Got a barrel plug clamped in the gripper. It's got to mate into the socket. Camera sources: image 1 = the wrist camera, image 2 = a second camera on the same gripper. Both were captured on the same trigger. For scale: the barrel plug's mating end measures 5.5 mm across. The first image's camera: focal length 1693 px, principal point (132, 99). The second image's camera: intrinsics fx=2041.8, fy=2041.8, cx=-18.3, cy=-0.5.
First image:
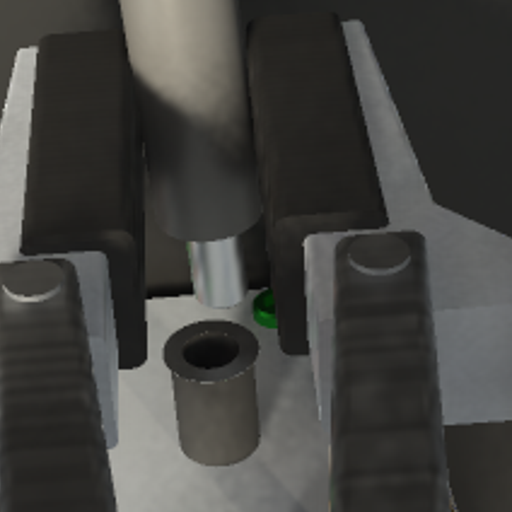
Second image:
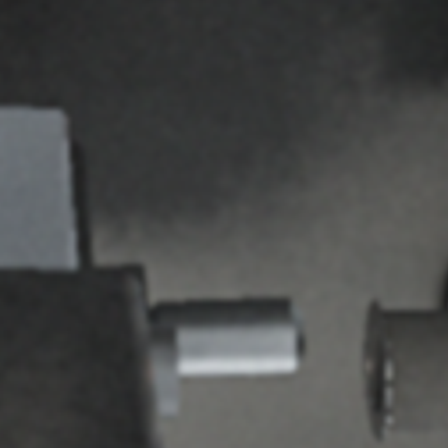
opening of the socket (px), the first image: (210, 350)
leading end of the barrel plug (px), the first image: (222, 297)
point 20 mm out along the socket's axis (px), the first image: (194, 189)
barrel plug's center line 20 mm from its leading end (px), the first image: (198, 133)
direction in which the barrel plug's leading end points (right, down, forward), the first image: [0.14, 0.85, 0.50]
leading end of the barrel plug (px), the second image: (301, 334)
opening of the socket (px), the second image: (376, 370)
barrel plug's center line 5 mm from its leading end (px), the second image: (230, 337)
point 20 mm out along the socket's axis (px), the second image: (94, 370)
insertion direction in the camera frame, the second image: [1.00, 0.00, 0.00]
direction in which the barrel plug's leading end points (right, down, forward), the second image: [1.00, -0.03, -0.02]
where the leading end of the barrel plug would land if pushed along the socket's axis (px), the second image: (374, 334)
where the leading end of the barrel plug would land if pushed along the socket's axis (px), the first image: (226, 337)
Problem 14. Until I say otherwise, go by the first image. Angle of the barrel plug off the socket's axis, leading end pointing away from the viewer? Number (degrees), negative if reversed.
0
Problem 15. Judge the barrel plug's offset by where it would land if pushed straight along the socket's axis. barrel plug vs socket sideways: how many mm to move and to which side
1.7 mm, left
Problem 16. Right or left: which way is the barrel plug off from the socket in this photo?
It's off to the right.
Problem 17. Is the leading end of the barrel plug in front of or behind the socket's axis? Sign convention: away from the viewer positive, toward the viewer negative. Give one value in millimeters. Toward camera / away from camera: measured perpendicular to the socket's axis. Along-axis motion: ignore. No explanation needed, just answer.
1.9
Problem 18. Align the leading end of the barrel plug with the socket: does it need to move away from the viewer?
no
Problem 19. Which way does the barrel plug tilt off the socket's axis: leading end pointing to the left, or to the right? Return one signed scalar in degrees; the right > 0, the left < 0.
2
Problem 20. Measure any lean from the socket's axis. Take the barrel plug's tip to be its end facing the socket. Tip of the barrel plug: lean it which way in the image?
Left
